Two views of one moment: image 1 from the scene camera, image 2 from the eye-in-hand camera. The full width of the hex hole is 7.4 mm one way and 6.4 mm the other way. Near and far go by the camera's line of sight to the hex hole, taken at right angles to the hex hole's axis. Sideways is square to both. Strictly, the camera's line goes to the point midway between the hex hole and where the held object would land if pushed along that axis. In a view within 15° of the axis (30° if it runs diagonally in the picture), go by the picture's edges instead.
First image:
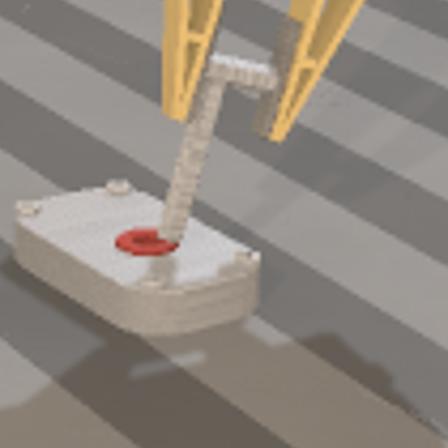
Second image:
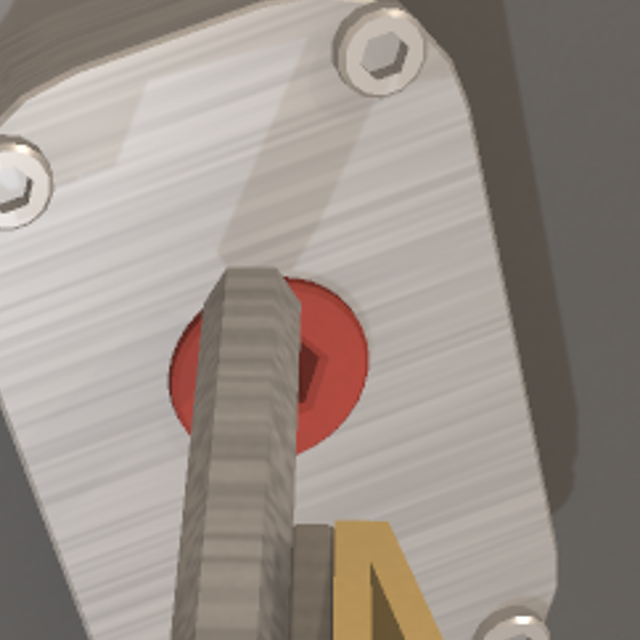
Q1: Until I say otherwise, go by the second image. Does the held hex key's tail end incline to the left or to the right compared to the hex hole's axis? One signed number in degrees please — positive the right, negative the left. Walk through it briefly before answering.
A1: Tip at (252, 300)
30 mm back along its center line: (233, 584)
If it were straight, that would be at (393, 537)
The difference has a component of 162.0 px to the left
At about 17.76 px/mm, that's 162.0 / 17.76 = 9.1 mm
Its tail end leans asin(9.1 / 30) = 18° that way, so its tip points to the right
Final answer: -18
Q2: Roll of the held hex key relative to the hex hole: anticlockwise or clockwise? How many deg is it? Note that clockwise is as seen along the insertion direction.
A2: 13° clockwise
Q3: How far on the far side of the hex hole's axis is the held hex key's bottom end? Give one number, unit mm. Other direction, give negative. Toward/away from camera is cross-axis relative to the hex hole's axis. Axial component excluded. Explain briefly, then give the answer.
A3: The second image: tip at (252, 300), hex hole at (272, 377)
The first image: tip at (168, 239), hex hole at (147, 239)
Let g be the gap along the axis, d the offset away from the second image's camera, and s the offset to the right in the second image
s ≈ 1.5 mm
In the second image it looks -5.3 mm out along the axis: 0.55 g + 0.84 d - 0.01 s = -5.3
In the first image it looks 0.0 mm out along the axis: 0.93 g + 0.26 d - 0.27 s = 0.0
Solving: g = 2.7 mm, d = -8.1 mm
Final answer: -8.1
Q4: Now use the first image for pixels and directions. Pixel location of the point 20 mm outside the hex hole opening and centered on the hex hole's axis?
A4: (148, 157)
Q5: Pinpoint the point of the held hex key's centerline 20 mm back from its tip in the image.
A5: (192, 155)
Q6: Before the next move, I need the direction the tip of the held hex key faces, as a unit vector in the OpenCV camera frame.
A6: [-0.27, 0.94, 0.19]
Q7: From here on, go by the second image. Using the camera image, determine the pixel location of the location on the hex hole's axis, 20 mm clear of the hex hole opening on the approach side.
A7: (358, 527)
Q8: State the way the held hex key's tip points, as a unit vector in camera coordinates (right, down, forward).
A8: [0.06, -0.63, 0.78]
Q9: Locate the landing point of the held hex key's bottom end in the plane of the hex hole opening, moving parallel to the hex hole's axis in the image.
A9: (242, 282)
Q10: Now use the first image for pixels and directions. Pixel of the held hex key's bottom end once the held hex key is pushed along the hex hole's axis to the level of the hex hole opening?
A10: (168, 250)
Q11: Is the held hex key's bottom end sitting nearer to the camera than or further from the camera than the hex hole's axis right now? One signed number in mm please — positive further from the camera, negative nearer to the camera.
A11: -6.6
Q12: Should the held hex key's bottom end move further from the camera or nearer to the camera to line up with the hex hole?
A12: Further
